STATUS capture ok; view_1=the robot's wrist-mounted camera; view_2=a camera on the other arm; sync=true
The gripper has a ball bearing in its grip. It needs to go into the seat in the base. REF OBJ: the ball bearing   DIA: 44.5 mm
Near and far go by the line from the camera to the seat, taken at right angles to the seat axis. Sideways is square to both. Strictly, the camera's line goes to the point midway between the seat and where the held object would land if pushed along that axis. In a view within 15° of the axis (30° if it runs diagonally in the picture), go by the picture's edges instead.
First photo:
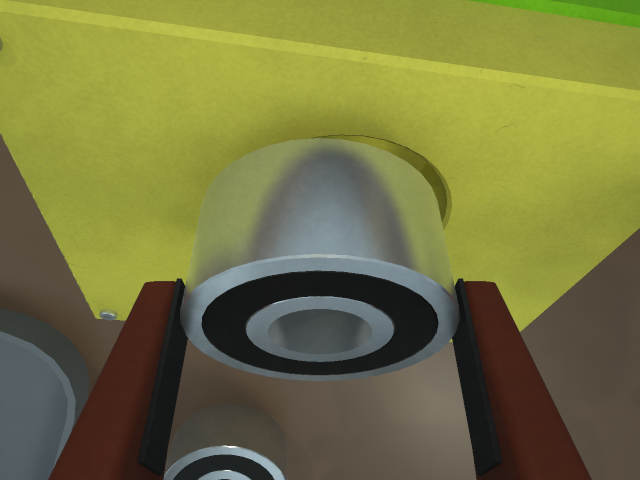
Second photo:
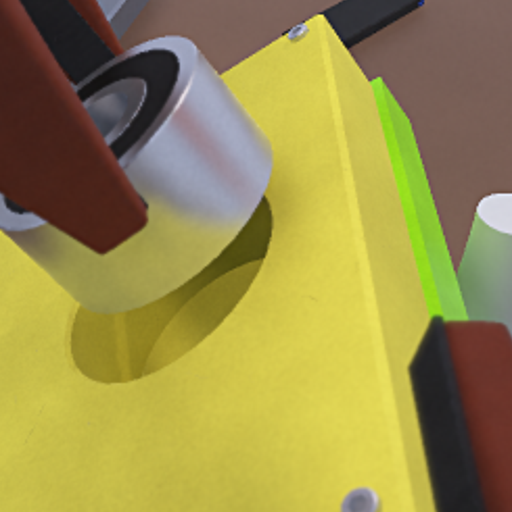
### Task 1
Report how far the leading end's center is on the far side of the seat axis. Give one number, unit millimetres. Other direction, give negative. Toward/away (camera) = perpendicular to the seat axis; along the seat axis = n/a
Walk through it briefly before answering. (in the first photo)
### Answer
The first photo: leading end at [320, 228], seat at [339, 219]
The second photo: leading end at [166, 213], seat at [162, 276]
Let g be the gap along the axis, d the offset away from the first photo's camera, and s the offset to the right in the first photo
s ≈ -4.0 mm
In the first photo it looks 1.5 mm out along the axis: 0.78 g + 0.63 d + 0.02 s = 1.5
In the second photo it looks 8.3 mm across the axis (right is positive): -0.94 d - 0.34 s = 8.3
Solving: g = 8.0 mm, d = -7.4 mm
Final answer: -7.4
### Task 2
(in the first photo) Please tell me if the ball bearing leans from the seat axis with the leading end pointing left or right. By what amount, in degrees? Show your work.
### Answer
Leading end at [320, 228]
20 mm back along its center line: [320, 323]
If it were straight, that would be at [320, 323]
The difference has a component of 0.0 px left
At about 6.06 px/mm, that's 0.0 / 6.06 = 0.0 mm
Its tail end leans asin(0.0 / 20) = 0° that way
Final answer: 0°
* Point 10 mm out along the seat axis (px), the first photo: [341, 258]
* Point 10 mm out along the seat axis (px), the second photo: [128, 241]
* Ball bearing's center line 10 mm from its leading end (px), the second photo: [131, 175]
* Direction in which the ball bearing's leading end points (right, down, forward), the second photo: [0.61, 0.64, 0.47]
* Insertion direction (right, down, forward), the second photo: [0.61, 0.64, 0.47]
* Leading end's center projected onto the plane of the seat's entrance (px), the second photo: [193, 242]
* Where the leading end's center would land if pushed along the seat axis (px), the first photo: [320, 197]
